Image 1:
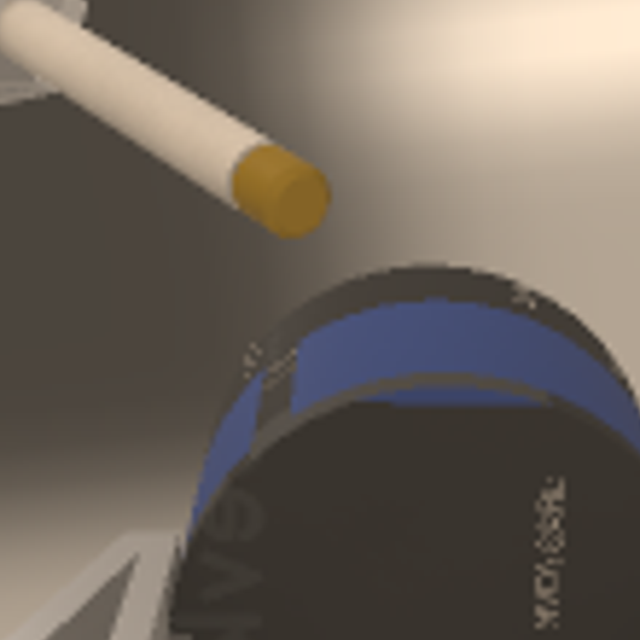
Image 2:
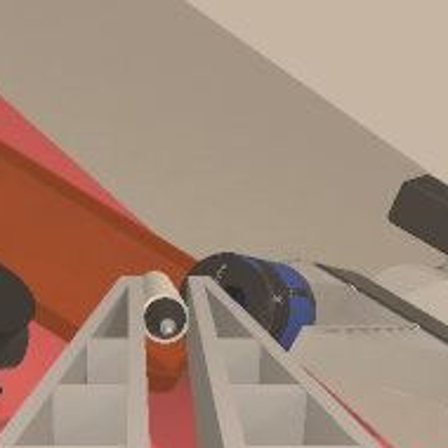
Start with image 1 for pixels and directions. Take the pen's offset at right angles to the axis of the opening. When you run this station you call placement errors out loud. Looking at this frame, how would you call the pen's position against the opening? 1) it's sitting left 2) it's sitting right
1
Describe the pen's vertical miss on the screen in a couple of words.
Too far up
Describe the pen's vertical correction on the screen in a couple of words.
Move it down
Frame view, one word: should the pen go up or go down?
down
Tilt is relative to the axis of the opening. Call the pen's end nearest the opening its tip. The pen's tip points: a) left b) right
b
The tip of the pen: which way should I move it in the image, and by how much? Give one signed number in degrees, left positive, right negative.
31°
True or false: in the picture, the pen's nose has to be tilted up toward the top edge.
True
